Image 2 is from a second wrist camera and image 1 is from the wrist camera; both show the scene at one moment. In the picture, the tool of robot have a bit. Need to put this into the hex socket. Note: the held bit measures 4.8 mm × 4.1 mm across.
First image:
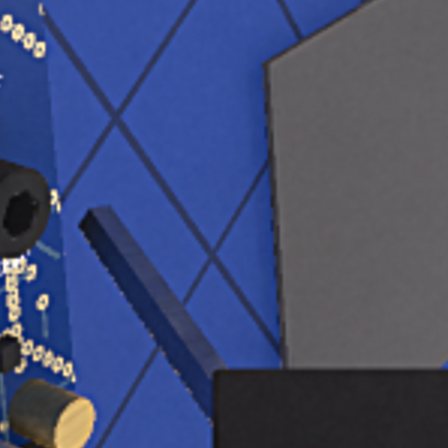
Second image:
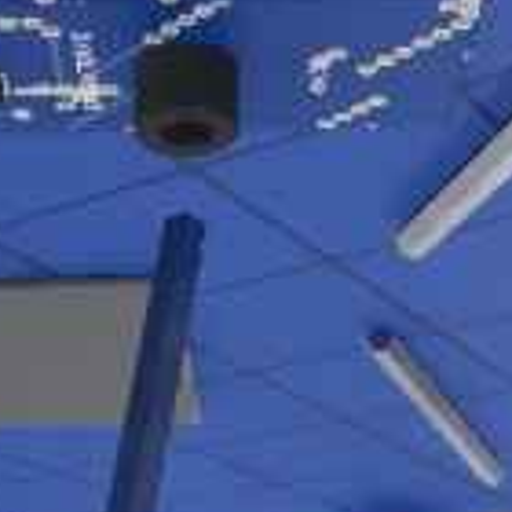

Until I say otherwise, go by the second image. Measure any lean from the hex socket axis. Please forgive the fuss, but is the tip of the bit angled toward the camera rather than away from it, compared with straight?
No

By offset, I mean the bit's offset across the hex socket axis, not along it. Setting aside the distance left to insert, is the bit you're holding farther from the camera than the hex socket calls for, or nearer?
Farther

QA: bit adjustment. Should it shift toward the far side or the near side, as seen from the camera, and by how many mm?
Near side, 3.6 mm

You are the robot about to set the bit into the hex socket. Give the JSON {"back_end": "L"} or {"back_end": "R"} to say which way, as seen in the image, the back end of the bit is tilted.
{"back_end": "L"}
